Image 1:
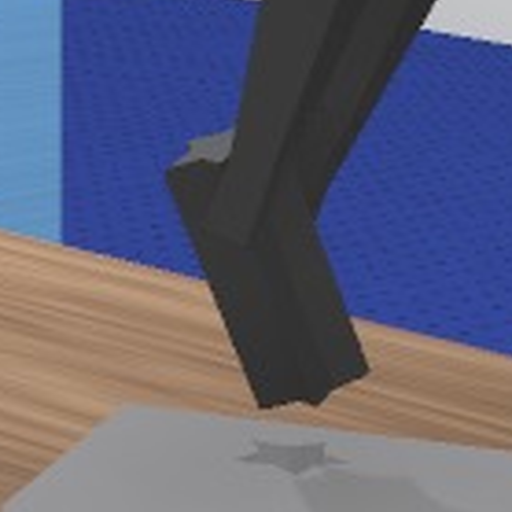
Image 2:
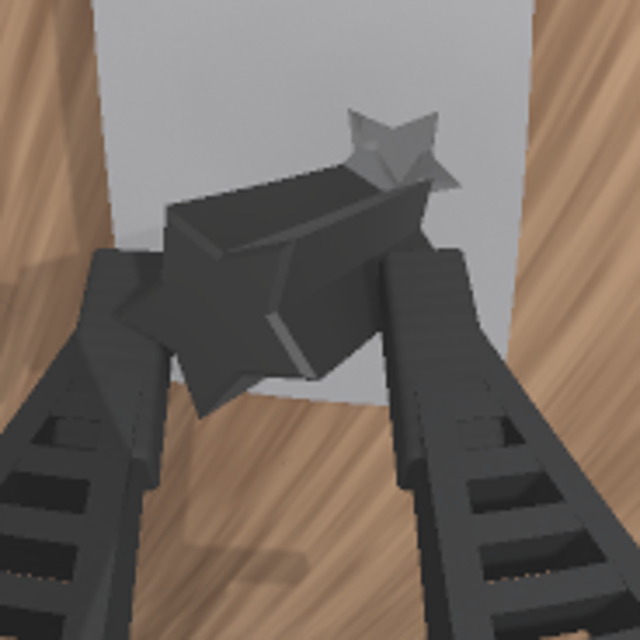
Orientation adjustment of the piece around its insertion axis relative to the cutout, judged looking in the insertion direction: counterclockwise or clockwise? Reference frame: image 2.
counterclockwise
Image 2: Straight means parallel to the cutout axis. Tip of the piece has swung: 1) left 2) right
2
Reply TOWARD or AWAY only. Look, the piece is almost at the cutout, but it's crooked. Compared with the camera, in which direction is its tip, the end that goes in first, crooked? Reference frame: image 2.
AWAY
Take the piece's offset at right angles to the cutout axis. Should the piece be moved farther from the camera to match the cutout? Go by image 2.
No
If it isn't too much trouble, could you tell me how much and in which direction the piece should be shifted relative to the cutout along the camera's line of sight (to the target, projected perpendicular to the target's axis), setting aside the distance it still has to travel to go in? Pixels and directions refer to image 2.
4 mm toward the camera
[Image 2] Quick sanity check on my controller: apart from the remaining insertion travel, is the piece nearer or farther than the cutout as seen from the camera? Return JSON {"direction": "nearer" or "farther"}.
{"direction": "farther"}
